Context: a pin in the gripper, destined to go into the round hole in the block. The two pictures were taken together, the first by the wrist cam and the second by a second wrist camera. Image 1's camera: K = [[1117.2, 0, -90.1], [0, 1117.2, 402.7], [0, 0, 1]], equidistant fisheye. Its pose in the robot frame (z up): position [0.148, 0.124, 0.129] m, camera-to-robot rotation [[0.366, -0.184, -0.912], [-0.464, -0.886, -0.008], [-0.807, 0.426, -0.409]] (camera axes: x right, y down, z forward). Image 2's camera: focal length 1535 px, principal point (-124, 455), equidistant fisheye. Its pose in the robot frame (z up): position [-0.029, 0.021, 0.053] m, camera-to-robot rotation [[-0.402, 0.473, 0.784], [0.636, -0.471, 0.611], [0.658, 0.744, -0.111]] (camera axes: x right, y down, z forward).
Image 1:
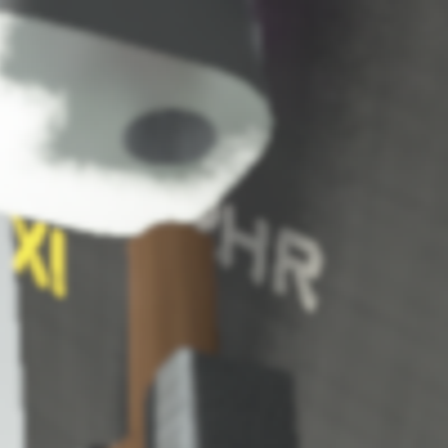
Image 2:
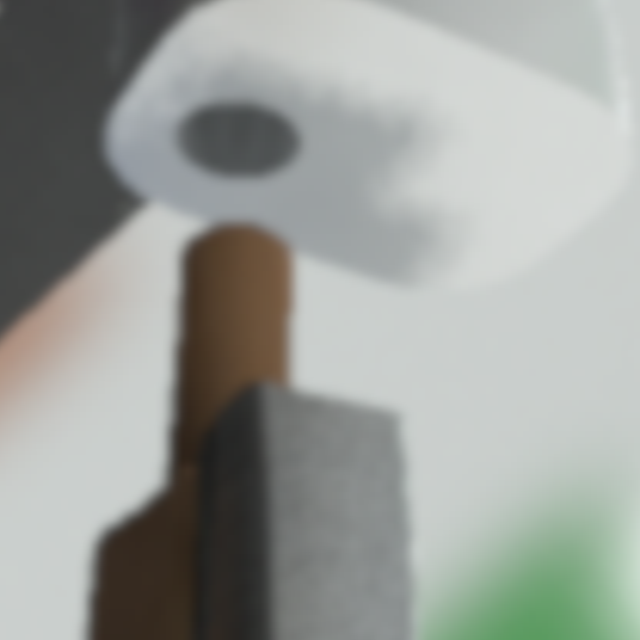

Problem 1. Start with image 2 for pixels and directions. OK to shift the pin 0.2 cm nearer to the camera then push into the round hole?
Not yet. That move goes the wrong way. Tilt the pin's rear end 2° further from the camera, pivoting on its leading end. Shift the pin 0.2 cm further from the camera. Then slide it straight in.
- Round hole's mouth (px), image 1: (169, 138)
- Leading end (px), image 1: (170, 232)
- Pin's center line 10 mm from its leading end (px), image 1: (173, 311)
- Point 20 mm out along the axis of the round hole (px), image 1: (179, 285)
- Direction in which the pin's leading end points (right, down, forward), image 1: [0.07, -0.93, 0.35]
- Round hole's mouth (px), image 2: (237, 141)
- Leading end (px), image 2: (237, 243)
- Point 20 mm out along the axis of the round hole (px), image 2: (226, 332)
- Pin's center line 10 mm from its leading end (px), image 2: (233, 343)
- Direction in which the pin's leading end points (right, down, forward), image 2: [0.16, -0.88, 0.45]
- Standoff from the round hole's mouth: 1.2 cm
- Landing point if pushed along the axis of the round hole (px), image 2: (243, 130)
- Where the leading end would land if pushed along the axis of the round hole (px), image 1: (165, 146)
